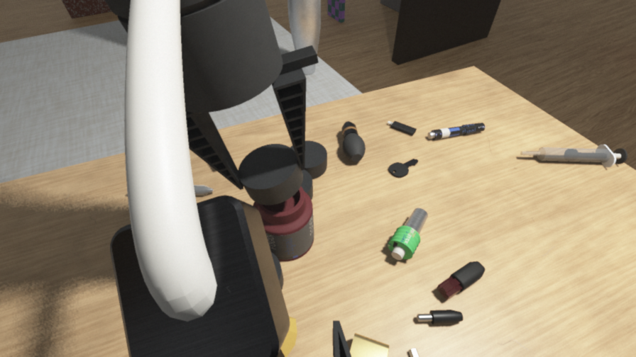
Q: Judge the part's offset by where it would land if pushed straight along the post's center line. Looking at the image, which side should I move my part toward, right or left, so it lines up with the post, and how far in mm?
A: Right, 2.3 mm

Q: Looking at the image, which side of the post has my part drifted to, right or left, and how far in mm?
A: Left, 2.3 mm

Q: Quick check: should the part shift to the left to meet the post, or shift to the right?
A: It should shift to the right.

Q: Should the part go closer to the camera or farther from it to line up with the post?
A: Closer

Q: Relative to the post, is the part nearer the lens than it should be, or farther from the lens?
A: Farther

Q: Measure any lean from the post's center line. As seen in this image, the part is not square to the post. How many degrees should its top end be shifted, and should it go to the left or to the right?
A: 10 degrees, to the right

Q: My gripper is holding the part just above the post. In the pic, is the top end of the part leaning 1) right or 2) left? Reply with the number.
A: 2

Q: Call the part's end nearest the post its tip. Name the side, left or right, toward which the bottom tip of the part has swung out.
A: right
